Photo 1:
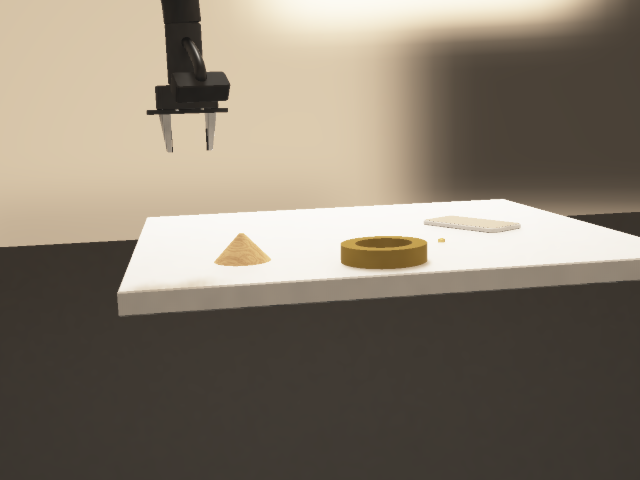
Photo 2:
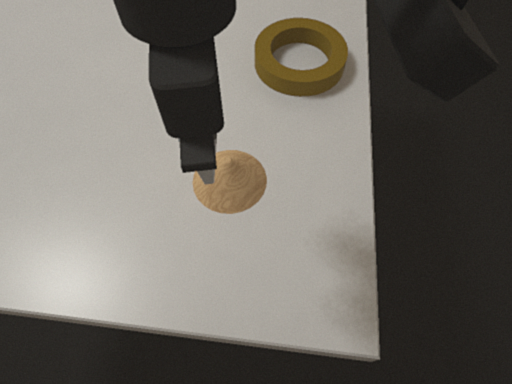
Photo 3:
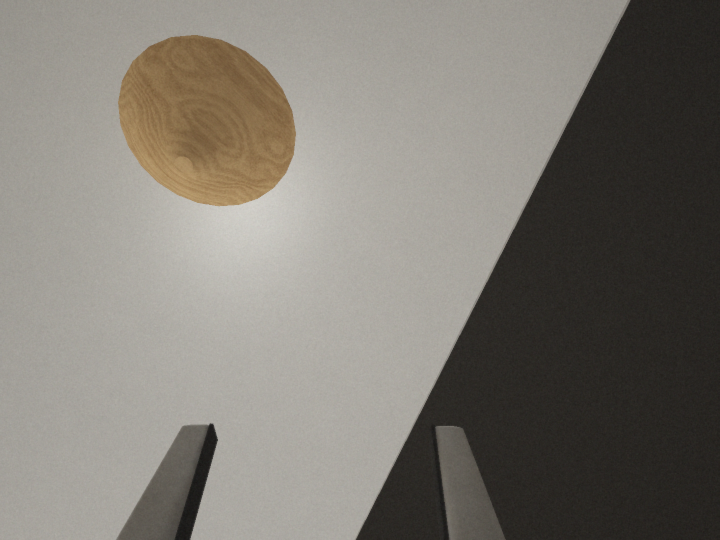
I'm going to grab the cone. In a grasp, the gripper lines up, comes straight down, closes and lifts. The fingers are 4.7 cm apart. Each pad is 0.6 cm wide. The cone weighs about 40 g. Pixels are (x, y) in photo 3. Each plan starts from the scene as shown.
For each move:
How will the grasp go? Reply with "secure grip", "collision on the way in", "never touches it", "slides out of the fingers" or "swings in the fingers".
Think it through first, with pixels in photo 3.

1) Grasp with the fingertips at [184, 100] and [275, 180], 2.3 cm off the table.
Way in: clear.
The fingers overlap it by 0.7 cm from their tips.
They meet a corner or a slope.
That's too steep for friction to hold.
Answer: slides out of the fingers

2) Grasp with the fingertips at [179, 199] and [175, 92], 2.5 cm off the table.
Way in: clear.
The fingers overlap it by 1.3 cm from their tips.
They meet a corner or a slope.
That's too steep for friction to hold.
Answer: slides out of the fingers
